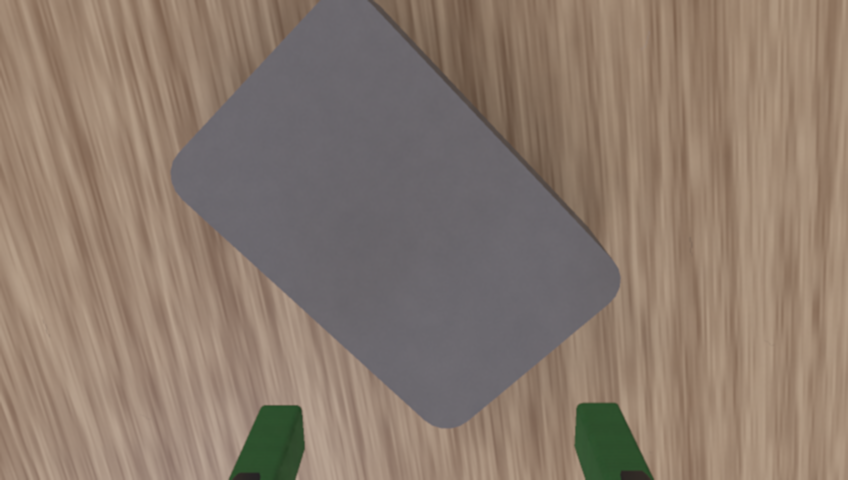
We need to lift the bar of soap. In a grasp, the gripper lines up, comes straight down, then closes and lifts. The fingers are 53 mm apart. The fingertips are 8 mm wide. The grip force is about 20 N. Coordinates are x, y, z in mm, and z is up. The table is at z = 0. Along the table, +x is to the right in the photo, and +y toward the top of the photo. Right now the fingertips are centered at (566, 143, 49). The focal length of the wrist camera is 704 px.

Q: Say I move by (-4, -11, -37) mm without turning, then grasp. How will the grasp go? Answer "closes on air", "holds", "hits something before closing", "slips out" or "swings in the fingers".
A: slips out

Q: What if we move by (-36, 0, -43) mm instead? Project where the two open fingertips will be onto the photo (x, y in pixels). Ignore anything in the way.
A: (192, 334) and (399, 332)
